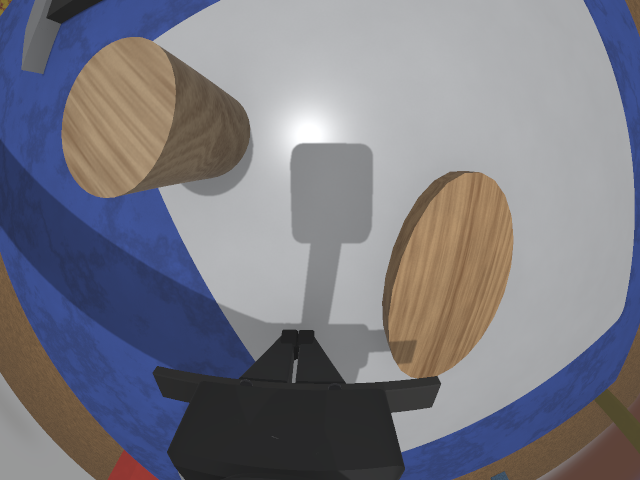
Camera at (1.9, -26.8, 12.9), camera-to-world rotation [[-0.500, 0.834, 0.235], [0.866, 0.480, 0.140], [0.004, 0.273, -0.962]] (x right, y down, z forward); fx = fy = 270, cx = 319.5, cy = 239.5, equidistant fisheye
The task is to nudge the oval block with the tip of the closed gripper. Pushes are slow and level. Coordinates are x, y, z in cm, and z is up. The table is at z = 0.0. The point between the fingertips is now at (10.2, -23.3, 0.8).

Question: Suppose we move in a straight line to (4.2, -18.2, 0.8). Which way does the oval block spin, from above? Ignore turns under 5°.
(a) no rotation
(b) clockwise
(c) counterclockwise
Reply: a

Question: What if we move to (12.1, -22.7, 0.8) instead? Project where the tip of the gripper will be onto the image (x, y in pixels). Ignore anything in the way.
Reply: (294, 362)

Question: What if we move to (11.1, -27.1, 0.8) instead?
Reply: (231, 316)

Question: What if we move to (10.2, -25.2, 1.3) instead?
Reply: (267, 327)

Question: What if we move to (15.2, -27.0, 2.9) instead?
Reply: (198, 386)

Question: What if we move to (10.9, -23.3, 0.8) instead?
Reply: (293, 344)

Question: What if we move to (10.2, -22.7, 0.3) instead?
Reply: (308, 336)
